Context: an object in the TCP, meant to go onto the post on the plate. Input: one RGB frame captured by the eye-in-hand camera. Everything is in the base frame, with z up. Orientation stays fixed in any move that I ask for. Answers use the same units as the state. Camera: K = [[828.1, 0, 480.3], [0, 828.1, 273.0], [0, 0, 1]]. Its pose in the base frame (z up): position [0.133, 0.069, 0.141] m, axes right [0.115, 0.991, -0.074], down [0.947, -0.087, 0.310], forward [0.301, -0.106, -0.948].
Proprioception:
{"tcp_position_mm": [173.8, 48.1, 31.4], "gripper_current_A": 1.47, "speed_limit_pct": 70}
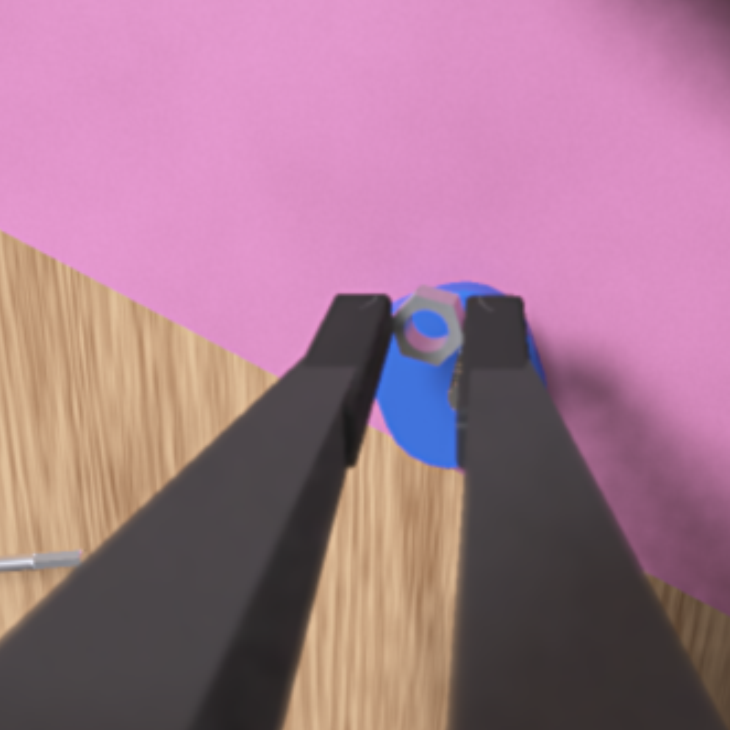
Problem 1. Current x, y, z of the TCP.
[173.8, 48.1, 31.4]
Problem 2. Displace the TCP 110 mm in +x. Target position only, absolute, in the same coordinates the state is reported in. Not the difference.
[283.8, 48.1, 31.4]
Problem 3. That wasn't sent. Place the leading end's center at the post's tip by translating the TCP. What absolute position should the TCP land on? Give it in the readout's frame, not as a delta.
[189.1, 50.7, 27.6]
